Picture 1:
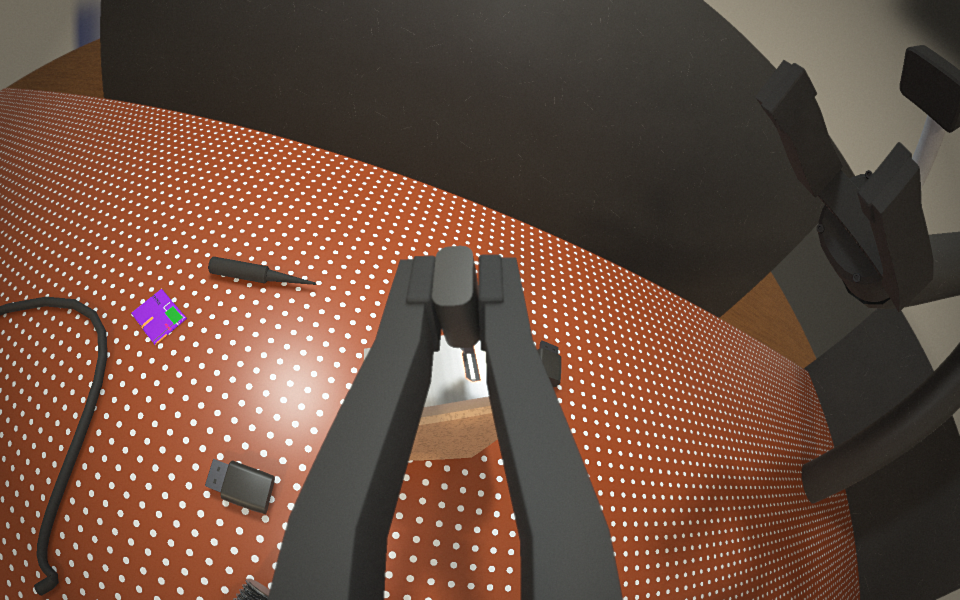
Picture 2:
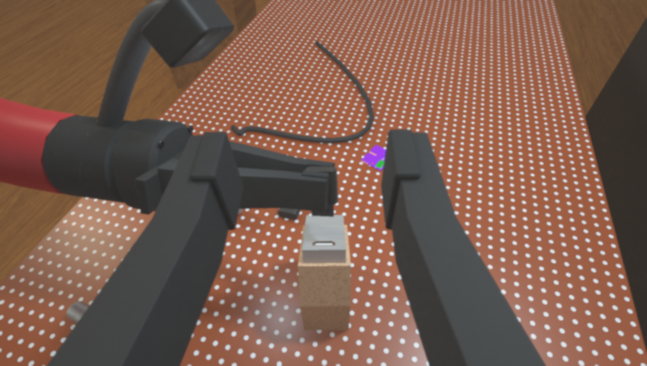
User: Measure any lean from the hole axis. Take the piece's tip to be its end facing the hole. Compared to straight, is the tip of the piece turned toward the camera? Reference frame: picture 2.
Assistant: Yes
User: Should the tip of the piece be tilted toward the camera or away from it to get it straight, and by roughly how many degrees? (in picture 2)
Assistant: Away from the camera, 3°
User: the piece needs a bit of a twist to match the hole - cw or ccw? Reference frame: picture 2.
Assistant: ccw
